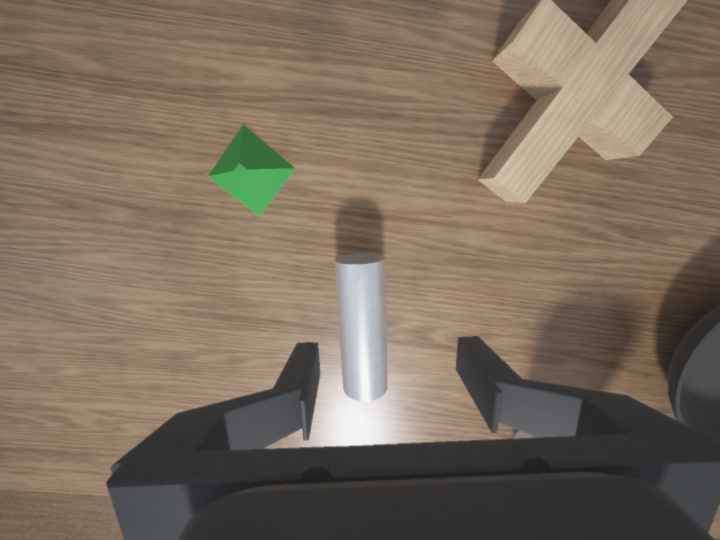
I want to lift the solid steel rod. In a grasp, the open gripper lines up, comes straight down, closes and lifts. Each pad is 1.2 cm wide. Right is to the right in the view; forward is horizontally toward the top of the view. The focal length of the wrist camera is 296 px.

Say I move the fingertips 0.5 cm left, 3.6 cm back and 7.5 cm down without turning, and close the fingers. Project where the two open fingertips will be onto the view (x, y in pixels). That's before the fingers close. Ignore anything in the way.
(326, 343) and (401, 340)

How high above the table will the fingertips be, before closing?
4.0 cm

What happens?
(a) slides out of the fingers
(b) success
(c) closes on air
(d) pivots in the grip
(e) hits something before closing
c

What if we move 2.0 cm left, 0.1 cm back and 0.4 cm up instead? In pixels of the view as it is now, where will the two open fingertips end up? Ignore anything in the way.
(255, 369) and (399, 364)

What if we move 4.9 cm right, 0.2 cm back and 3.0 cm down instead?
(439, 323) and (543, 319)
